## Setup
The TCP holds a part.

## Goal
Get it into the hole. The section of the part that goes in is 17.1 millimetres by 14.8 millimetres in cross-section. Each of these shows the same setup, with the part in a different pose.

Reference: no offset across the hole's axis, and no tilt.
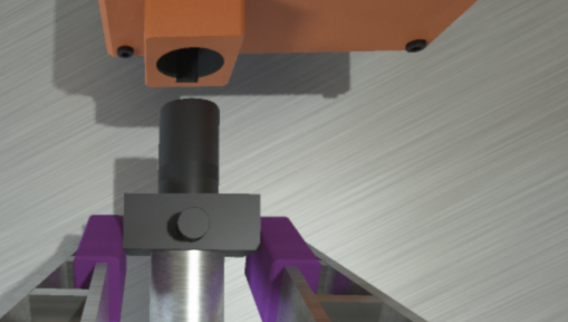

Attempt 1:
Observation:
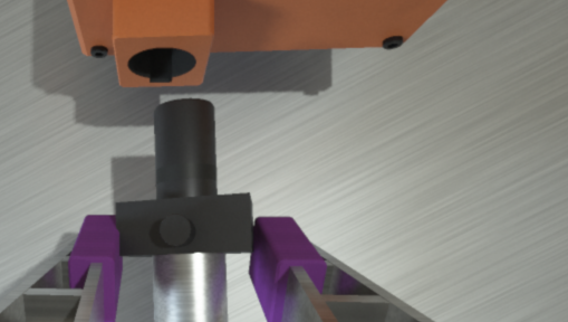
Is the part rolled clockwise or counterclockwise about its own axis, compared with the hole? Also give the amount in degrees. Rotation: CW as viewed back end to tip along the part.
Counterclockwise, 13 degrees
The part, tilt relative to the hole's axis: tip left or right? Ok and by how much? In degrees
Left, 2 degrees
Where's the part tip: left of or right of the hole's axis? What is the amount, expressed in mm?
Right, 5.4 mm
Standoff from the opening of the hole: 11.0 mm

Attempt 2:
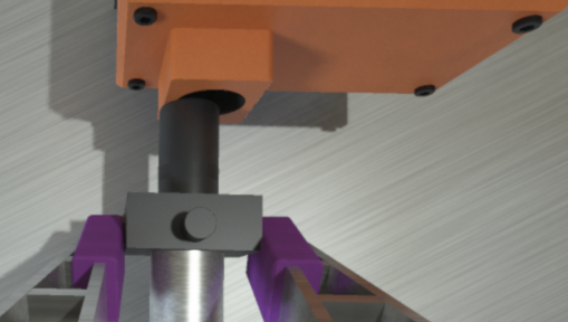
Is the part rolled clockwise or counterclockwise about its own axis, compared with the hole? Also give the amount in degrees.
0 degrees
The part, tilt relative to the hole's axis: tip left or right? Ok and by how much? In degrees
0 degrees
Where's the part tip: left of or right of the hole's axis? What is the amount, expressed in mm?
Left, 4.9 mm
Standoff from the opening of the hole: 0.2 mm

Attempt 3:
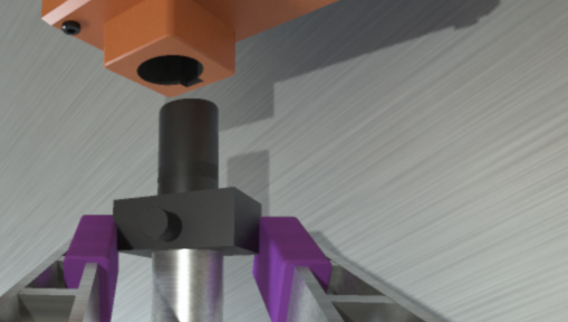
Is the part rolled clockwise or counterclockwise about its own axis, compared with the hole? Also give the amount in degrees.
Clockwise, 14 degrees
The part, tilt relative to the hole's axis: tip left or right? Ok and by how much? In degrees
0 degrees
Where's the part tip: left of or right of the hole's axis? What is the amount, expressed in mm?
Right, 4.8 mm
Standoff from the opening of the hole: 10.7 mm

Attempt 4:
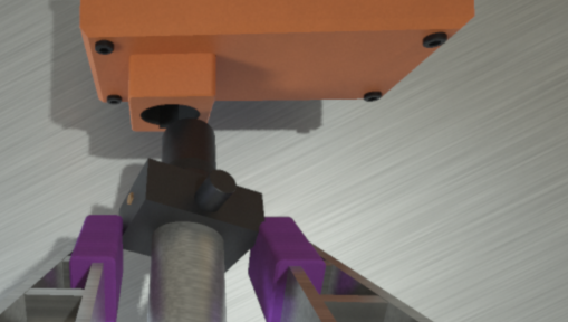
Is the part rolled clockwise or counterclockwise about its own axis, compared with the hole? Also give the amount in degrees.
Clockwise, 21 degrees
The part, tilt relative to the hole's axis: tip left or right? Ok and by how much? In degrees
0 degrees
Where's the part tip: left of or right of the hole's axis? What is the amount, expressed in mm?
Right, 5.3 mm
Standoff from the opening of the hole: 6.1 mm

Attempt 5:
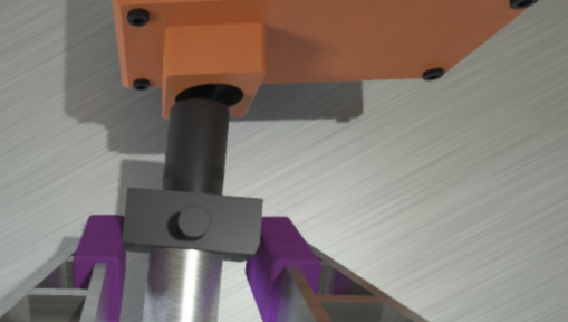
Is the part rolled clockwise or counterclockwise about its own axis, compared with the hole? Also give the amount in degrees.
0 degrees
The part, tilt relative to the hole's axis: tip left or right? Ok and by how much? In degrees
Right, 6 degrees
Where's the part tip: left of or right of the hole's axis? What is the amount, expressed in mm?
Left, 2.3 mm
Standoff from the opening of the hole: 3.0 mm

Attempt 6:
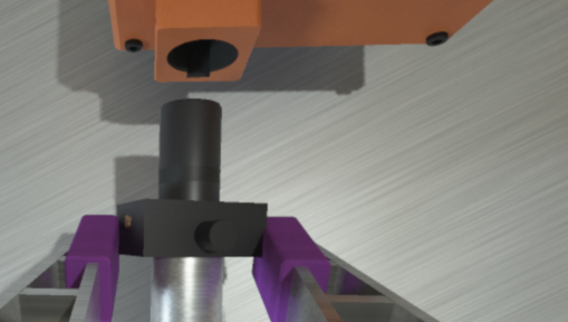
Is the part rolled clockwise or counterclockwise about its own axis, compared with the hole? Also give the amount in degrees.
Clockwise, 21 degrees
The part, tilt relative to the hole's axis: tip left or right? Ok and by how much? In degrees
0 degrees
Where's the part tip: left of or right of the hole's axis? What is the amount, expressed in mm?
Left, 2.6 mm
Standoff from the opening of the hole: 11.5 mm

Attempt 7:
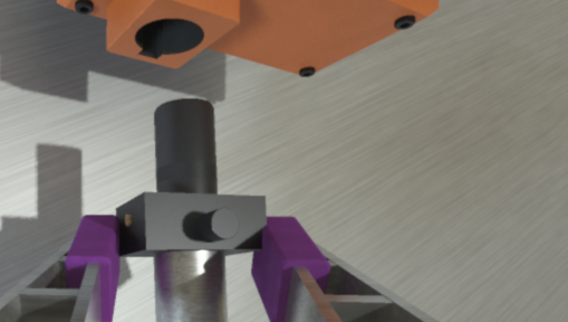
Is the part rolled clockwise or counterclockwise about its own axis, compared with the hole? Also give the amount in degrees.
Counterclockwise, 9 degrees
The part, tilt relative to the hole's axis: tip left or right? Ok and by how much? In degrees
Left, 3 degrees
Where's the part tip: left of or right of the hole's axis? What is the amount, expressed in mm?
Right, 3.8 mm
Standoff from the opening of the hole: 16.6 mm
